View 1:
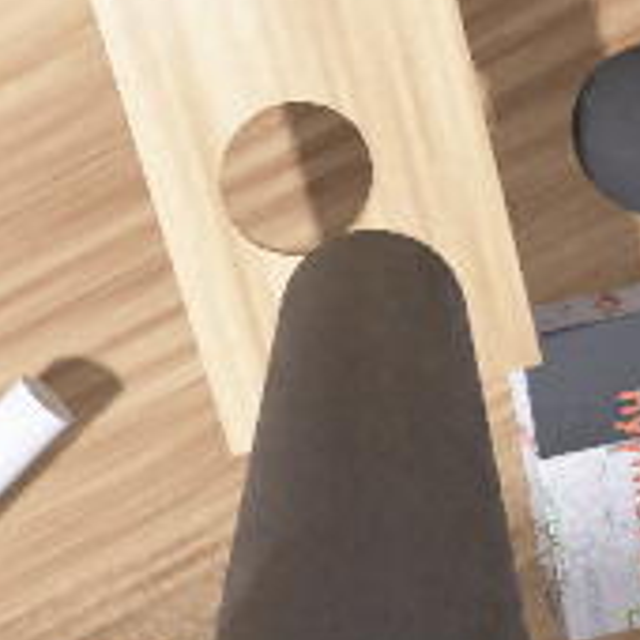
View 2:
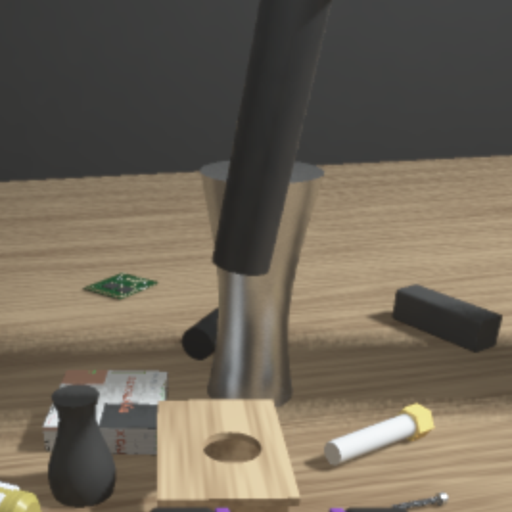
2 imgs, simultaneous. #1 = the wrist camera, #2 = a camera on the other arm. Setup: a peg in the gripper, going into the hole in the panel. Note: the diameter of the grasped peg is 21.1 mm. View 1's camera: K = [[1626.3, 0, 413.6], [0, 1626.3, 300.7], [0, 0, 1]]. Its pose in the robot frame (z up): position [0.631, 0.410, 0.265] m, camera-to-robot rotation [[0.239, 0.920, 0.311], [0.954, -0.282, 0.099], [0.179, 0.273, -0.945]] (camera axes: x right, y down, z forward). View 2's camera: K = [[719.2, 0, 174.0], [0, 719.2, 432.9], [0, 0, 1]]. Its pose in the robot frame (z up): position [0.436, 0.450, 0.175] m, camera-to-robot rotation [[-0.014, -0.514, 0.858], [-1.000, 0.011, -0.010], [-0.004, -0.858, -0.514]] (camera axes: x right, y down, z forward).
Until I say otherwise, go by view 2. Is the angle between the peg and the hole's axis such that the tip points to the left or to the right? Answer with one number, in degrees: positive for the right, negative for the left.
-9
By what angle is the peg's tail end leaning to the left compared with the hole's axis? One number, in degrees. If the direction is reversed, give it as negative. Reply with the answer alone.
-9
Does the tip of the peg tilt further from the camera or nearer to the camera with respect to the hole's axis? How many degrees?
1 deg further
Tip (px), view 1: [373, 320]
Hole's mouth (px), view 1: [298, 179]
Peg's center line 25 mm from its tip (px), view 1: [373, 396]
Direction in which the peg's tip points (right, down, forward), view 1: [-0.02, -0.28, 0.96]
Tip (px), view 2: [240, 264]
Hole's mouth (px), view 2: [231, 447]
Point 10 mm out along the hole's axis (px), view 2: [232, 426]
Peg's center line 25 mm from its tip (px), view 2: [255, 194]
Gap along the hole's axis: 77.3 mm
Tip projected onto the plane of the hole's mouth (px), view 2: [232, 447]
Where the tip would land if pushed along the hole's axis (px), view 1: [296, 179]
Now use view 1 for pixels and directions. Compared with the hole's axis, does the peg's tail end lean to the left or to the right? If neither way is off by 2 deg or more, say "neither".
Left
